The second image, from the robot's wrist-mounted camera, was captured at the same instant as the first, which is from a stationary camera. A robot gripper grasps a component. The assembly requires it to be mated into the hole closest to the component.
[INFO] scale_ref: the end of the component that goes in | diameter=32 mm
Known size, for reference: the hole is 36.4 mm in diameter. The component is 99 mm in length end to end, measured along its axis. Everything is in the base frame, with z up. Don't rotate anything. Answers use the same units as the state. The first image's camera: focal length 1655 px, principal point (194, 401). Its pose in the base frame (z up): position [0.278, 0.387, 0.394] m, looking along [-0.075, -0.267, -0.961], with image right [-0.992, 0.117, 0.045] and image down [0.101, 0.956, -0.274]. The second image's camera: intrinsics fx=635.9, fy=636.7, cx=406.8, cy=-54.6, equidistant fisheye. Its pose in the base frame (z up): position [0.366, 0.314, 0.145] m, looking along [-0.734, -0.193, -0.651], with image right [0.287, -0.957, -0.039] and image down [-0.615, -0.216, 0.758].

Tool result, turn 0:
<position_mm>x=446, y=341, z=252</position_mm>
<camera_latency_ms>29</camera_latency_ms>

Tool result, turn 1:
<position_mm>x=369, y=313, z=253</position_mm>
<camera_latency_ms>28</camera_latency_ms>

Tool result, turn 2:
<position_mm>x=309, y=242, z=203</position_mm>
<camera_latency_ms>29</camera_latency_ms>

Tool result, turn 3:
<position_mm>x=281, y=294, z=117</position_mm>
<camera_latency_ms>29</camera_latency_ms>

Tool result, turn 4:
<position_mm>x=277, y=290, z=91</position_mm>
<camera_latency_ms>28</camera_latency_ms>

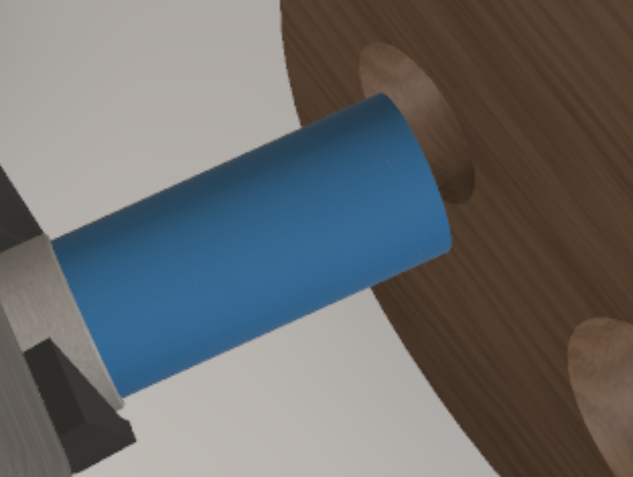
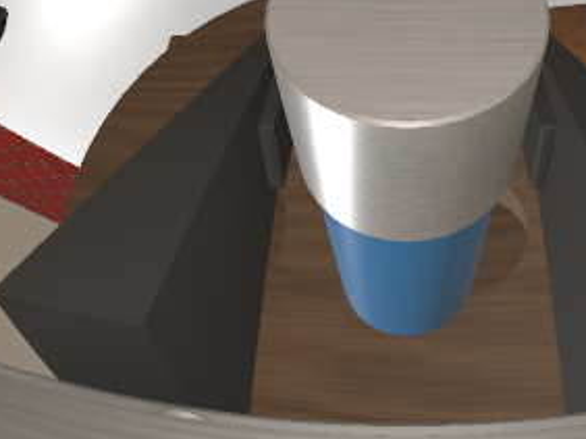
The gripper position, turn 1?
x=369, y=313, z=253

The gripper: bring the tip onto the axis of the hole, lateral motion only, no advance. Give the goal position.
x=283, y=280, z=76

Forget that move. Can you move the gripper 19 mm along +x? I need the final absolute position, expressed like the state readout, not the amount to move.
x=296, y=290, z=91

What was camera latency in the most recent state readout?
28 ms
